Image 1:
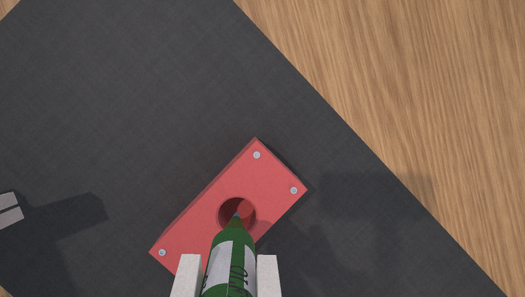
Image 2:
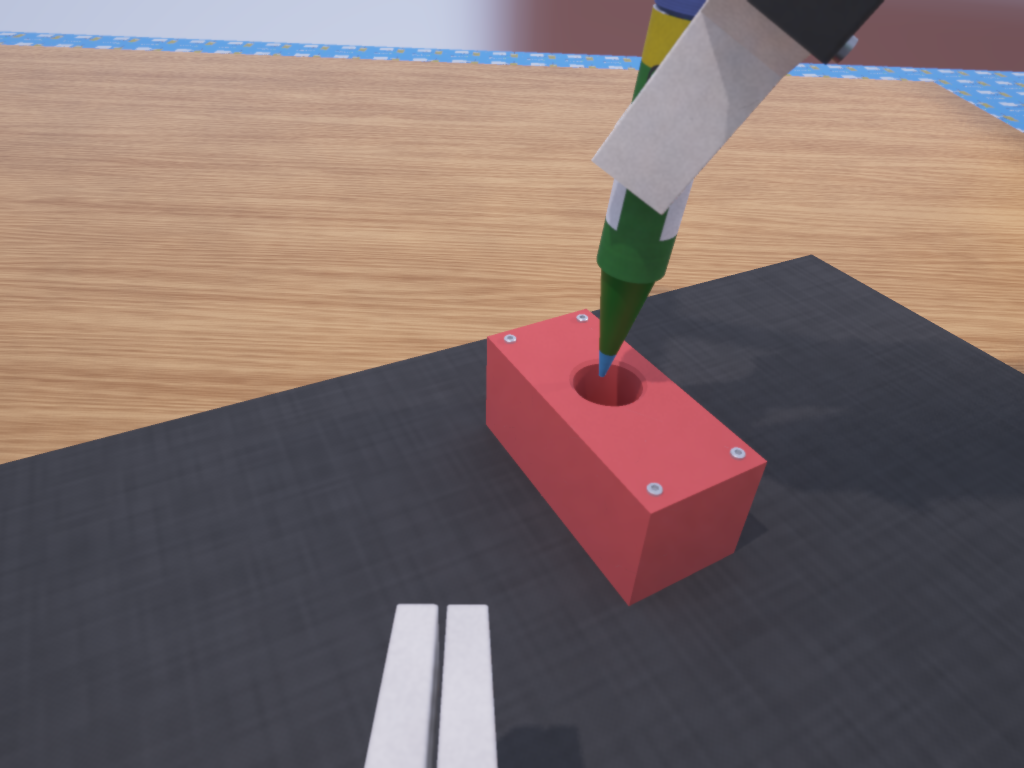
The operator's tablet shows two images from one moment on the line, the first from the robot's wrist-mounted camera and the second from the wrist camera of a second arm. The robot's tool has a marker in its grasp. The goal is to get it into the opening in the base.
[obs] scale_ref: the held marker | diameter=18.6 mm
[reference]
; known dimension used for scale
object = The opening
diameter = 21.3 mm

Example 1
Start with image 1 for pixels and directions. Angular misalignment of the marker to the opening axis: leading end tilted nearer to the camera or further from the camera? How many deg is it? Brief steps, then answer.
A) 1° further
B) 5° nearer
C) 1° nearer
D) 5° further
Leading end at (236, 214)
50 mm back along its center line: (231, 262)
If it were straight, that would be at (231, 251)
The difference has a component of 11.2 px further from the camera
At about 2.46 px/mm, that's 11.2 / 2.46 = 4.6 mm
Its tail end leans asin(4.6 / 50) = 5° that way, so its leading end points nearer to the camera
=> B
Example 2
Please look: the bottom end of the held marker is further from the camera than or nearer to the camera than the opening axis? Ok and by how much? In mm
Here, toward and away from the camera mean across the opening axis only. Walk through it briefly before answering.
Image 1: leading end at (236, 214), opening at (236, 216)
Image 2: leading end at (601, 375), opening at (608, 381)
Let g be the gap along the axis, d the offset away from image 1's camera, and s the offset to the right in image 1
s ≈ -0.4 mm
In image 1 it looks -1.4 mm out along the axis: 0.3 g + 0.95 d = -1.4
In image 2 it looks 1.6 mm out along the axis: 0.8 g - 0.13 d + 0.59 s = 1.6
Solving: g = 2.0 mm, d = -2.1 mm
=> nearer, 2.1 mm
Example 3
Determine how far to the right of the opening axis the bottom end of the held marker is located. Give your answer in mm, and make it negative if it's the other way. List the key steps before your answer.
Leading end at (236, 214), opening at (236, 216)
Gap along the axis ≈ 1.9 mm
Pushed straight in, it lands at (236, 212)
Its miss has a component of 0.8 px to the left
Scale that way ≈ 1.83 px/mm
Offset = 0.8 / 1.83 = 0.4 mm
=> -0.4
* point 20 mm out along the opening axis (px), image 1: (235, 229)
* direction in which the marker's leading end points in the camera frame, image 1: [-0.04, -0.19, 0.98]
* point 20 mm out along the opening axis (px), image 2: (616, 325)
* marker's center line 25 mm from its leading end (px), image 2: (620, 305)
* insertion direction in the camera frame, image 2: [-0.03, 0.79, 0.62]
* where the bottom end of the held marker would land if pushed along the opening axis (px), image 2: (601, 380)
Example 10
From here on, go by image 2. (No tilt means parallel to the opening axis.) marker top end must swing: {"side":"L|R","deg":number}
{"side":"L","deg":5}
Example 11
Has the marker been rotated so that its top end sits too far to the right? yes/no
yes
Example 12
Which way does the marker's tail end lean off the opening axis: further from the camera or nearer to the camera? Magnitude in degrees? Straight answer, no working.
nearer, 1°
